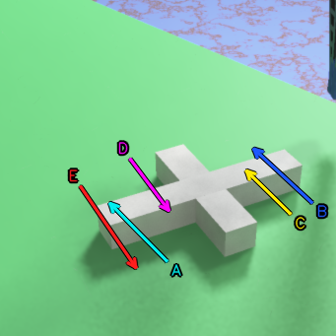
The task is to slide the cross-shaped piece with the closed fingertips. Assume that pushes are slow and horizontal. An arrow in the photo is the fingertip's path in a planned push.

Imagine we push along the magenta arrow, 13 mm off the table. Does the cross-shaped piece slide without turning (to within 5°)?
No.
